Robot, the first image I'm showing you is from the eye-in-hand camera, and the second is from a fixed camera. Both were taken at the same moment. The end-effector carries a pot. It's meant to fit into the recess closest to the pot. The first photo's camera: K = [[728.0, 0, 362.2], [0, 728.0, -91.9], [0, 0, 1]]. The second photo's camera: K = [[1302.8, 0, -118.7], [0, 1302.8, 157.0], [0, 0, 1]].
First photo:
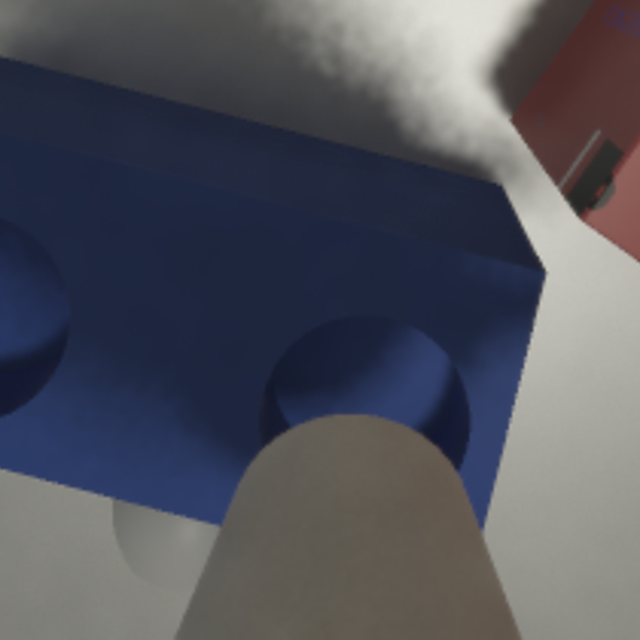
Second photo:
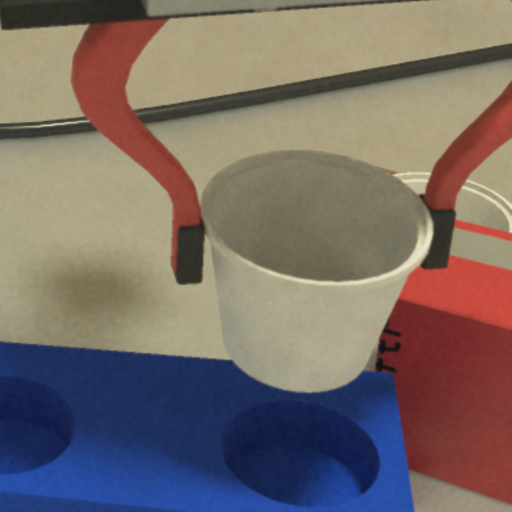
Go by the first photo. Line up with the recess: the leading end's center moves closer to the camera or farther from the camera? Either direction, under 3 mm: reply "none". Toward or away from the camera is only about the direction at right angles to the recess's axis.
farther

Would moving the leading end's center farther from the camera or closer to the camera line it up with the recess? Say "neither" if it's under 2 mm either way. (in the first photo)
farther

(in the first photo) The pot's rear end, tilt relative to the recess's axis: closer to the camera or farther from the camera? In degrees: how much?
farther, 4.7°

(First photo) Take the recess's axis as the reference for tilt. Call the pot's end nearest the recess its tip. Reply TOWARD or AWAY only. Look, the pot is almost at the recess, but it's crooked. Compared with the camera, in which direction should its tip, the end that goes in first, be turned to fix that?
AWAY
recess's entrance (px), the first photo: (364, 421)
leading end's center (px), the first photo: (351, 529)
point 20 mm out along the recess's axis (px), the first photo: (364, 515)
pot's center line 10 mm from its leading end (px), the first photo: (349, 605)
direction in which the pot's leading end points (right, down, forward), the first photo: [0.00, -0.06, 1.00]
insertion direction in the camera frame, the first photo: [0.01, 0.02, 1.00]
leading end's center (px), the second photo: (294, 342)
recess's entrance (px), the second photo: (299, 451)
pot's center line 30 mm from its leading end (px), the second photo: (309, 241)
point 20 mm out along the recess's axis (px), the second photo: (305, 387)
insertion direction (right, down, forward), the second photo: [0.08, 0.86, 0.50]
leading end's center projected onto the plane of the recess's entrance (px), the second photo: (285, 436)
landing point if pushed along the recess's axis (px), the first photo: (354, 389)
